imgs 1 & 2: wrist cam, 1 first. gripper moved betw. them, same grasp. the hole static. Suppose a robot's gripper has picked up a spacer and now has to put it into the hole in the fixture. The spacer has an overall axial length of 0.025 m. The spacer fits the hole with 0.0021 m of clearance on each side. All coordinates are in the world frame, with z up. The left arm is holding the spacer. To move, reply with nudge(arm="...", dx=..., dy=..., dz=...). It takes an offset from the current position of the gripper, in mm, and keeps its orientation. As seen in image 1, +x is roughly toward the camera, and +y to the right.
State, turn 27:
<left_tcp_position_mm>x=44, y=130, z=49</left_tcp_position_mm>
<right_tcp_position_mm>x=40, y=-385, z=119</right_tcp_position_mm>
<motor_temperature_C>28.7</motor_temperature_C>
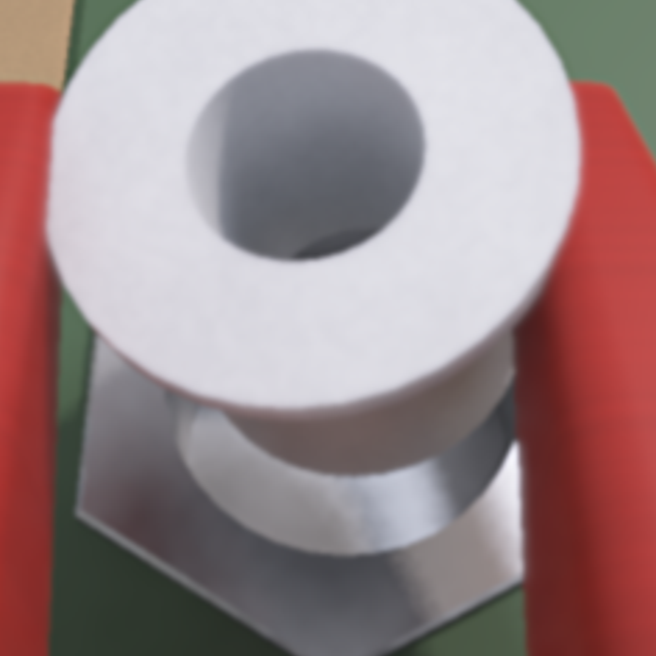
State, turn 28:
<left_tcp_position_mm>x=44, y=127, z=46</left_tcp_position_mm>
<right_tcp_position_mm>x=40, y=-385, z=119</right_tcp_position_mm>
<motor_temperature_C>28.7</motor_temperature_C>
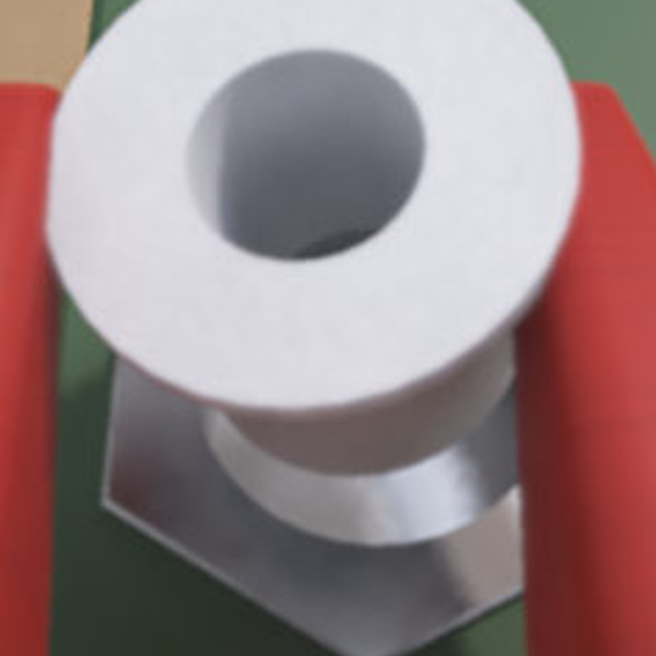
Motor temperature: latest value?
28.7 C

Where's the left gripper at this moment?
x=44, y=127, z=46
